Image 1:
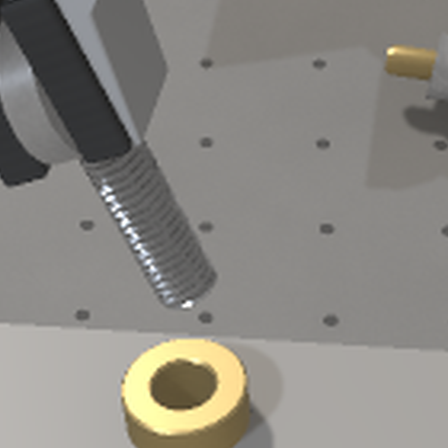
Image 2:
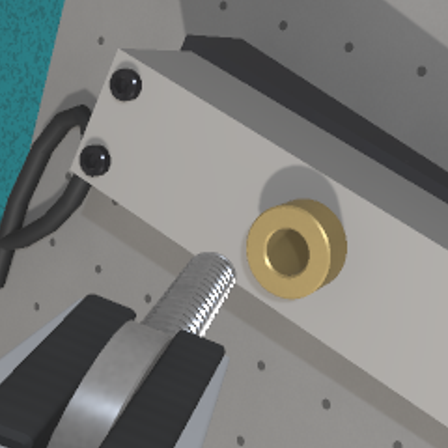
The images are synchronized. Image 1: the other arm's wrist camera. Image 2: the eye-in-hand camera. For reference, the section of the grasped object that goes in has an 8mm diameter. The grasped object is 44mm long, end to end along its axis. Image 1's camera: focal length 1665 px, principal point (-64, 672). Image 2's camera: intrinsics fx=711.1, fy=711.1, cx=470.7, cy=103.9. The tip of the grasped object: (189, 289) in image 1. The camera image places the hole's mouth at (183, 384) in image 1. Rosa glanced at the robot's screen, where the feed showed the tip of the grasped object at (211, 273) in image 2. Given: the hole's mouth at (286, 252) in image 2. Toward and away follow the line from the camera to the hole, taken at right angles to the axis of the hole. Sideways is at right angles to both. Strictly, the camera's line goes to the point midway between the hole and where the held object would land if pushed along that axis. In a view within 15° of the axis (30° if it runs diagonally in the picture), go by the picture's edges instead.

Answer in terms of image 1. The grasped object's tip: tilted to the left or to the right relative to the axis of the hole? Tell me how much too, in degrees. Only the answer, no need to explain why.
right, 18 degrees
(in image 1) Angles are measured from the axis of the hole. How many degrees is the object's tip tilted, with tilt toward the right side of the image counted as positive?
18°
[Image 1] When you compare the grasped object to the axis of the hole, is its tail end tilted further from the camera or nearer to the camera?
further
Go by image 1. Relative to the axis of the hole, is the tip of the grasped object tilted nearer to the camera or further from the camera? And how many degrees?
nearer, 10 degrees
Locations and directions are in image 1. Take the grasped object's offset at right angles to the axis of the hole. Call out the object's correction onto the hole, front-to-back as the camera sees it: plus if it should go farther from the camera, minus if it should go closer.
+0.7 mm
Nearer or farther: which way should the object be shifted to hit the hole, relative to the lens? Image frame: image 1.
Farther
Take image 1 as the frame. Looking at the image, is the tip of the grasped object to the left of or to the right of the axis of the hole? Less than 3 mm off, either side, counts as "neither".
neither
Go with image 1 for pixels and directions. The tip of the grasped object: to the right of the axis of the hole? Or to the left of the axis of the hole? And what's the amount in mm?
right, 2.3 mm
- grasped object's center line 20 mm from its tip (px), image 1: (120, 165)
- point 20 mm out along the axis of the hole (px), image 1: (169, 278)
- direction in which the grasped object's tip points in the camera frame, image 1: [0.51, 0.59, 0.63]
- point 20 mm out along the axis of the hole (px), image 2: (216, 284)
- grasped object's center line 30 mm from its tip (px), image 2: (121, 402)
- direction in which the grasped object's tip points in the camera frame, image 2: [-0.01, -0.27, 0.96]
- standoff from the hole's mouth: 18.3 mm
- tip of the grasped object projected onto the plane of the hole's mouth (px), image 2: (275, 245)
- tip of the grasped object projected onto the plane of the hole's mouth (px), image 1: (200, 385)
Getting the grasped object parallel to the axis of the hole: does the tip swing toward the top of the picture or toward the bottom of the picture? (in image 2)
down
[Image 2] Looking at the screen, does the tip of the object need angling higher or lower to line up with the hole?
Lower
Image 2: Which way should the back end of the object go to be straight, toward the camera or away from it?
Away from the camera, by 10°.
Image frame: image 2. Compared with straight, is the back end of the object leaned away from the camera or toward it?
Toward the camera
